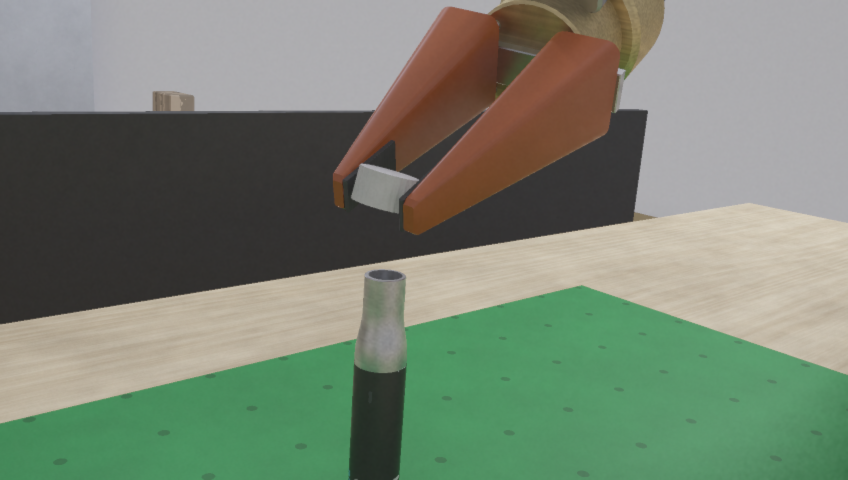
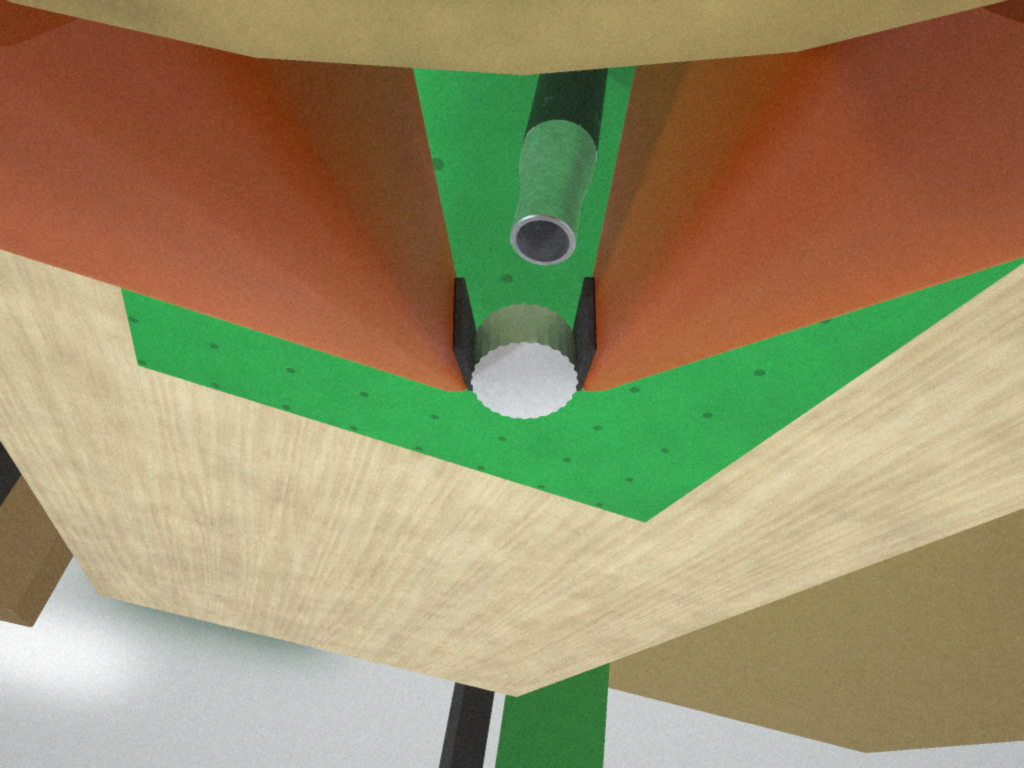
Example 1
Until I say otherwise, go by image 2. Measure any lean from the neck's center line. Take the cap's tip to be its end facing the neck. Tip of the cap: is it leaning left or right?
Left.
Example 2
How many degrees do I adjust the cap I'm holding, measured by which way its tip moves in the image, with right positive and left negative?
7°
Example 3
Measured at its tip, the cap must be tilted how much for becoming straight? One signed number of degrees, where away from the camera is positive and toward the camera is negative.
-11°
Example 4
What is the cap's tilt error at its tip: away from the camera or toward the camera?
The tip is off by 11° away from the camera.
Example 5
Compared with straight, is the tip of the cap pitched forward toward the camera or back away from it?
The tip is pitched back away from the camera.
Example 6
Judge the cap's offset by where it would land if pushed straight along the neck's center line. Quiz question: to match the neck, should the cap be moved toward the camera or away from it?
Toward it
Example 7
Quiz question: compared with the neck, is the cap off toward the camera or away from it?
Away from it
